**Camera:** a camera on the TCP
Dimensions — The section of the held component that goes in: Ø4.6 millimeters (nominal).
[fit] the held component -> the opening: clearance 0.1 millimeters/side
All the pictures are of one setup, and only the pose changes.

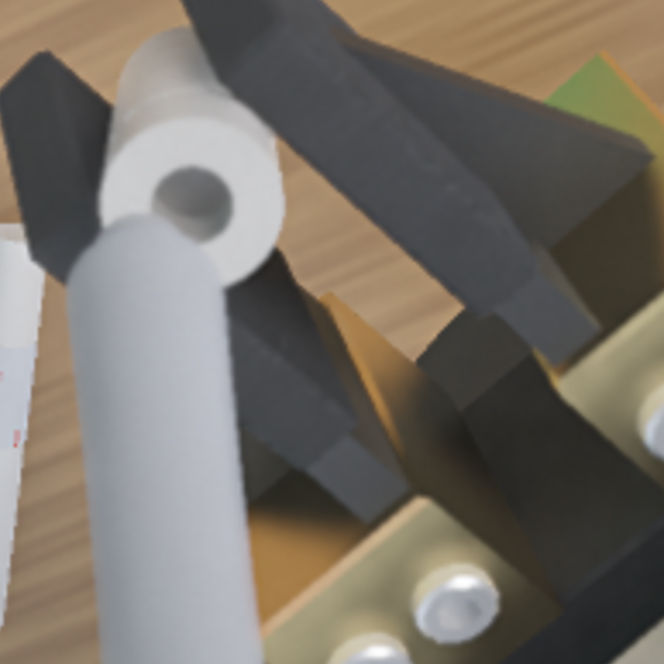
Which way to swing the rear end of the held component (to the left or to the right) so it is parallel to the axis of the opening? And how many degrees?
left, 5°
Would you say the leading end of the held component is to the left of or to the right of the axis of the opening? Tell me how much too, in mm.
left, 2.8 mm
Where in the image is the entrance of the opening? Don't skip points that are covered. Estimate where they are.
(192, 206)
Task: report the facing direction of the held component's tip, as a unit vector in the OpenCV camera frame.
[-0.06, -0.46, 0.89]
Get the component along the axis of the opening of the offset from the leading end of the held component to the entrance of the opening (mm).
10.7 mm

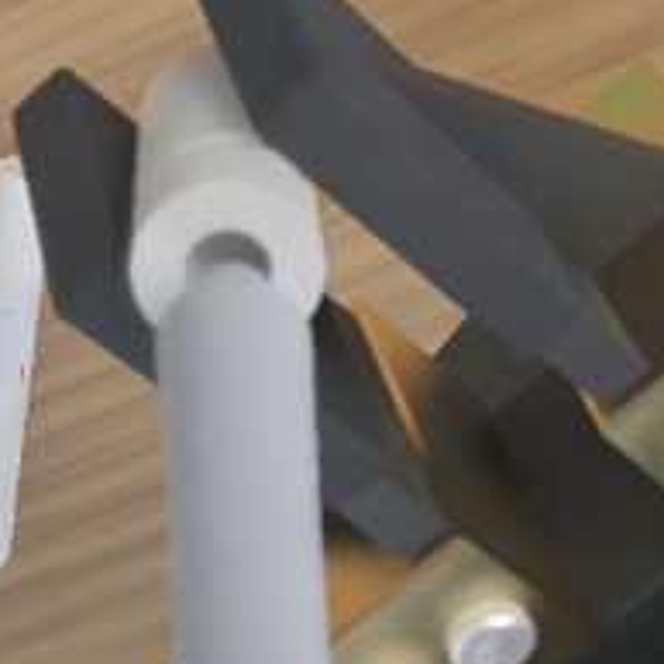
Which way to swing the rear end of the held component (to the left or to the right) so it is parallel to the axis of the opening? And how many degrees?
0°
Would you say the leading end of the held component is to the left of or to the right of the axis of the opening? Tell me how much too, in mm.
0.0 mm
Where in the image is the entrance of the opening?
(227, 270)
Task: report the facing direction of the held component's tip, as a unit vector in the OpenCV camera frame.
[0.01, -0.41, 0.91]
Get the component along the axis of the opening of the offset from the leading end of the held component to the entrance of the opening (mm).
3.7 mm
